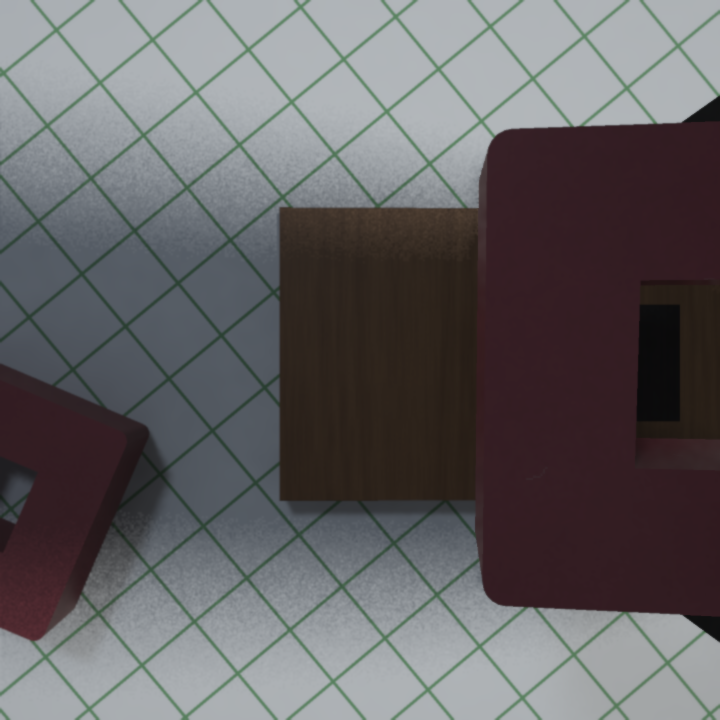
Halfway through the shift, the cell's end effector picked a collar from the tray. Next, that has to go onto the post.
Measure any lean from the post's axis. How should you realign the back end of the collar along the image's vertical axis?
Tilt it up

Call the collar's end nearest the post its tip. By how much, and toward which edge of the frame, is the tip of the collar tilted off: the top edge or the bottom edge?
4.7° toward the top edge

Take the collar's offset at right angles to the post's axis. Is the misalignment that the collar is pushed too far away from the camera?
No

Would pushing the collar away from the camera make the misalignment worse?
No

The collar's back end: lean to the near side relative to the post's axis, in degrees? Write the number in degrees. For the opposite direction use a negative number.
7.7

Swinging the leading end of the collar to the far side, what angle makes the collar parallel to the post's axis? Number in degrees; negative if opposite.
-7.7

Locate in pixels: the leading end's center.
(679, 362)

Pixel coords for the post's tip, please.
(621, 363)

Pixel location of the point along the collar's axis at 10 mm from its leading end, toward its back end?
(709, 369)

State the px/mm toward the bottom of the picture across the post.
6.0

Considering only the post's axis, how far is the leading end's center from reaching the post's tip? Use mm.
24.4 mm

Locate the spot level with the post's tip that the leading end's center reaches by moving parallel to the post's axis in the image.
(607, 362)

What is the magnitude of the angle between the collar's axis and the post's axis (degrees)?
9.0 degrees
